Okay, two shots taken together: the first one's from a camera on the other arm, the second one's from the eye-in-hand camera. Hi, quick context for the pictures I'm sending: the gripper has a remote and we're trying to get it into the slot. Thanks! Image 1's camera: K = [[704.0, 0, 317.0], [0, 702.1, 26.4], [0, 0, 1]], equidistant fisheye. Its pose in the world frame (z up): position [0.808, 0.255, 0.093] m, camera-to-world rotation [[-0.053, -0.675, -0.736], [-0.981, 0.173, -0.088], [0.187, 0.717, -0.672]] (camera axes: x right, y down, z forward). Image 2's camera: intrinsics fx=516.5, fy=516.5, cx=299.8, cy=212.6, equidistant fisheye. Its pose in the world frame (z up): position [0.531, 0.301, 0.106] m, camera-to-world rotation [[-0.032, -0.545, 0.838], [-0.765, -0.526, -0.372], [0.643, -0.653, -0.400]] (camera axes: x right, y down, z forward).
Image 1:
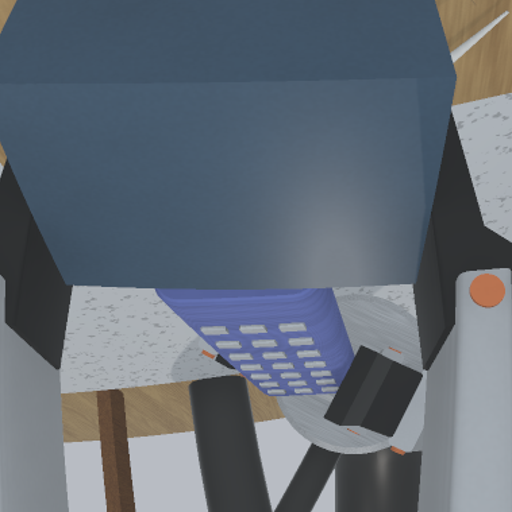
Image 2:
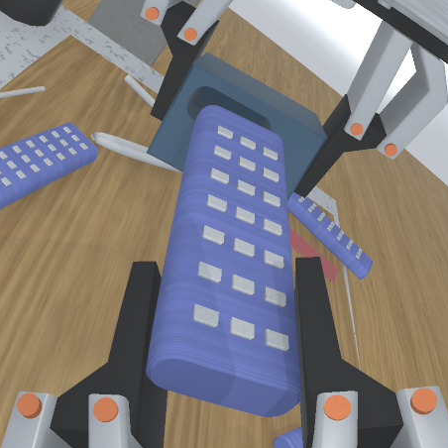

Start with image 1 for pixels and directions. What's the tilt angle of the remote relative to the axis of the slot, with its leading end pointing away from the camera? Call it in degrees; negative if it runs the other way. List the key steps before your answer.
Leading end at [234, 269]
50 mm back along its center line: [280, 337]
If it were straight, that would be at [253, 379]
The difference has a component of 33.8 px further from the camera
At about 3.66 px/mm, that's 33.8 / 3.66 = 9.2 mm
Its back end leans asin(9.2 / 50) = 11° that way, so its leading end points nearer to the camera
Answer: -11
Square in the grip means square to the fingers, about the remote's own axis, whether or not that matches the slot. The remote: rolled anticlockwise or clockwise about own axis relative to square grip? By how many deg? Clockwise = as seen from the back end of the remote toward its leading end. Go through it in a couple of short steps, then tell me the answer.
Across its leading end, its midline runs from [157, 272] to [315, 264]
Square in the fingers, that would run from [170, 235] to [305, 304]
So it's rolled about 31° clockwise
Answer: 31 degrees clockwise
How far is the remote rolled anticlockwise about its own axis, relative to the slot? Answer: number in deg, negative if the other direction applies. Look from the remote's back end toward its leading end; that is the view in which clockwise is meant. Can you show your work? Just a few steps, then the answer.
Across its leading end, its midline runs from [157, 272] to [315, 264]
Matched to the slot, that would run from [157, 273] to [315, 263]
So it's rolled about 1° anticlockwise
Answer: 1
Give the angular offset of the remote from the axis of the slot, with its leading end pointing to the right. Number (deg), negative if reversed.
-10
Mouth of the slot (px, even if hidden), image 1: [199, 235]
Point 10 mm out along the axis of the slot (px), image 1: [206, 267]
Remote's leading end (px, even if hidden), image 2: [239, 133]
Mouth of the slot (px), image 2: [229, 118]
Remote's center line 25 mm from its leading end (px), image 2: [236, 173]
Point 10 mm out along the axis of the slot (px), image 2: [227, 124]
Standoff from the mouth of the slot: 11.2 mm
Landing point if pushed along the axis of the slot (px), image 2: [240, 125]
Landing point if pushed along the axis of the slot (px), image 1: [229, 233]
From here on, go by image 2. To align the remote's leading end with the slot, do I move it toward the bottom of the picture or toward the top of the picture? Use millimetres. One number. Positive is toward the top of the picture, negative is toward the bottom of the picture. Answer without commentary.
2.9
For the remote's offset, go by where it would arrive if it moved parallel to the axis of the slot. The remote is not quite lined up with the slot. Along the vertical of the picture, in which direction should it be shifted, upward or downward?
Upward
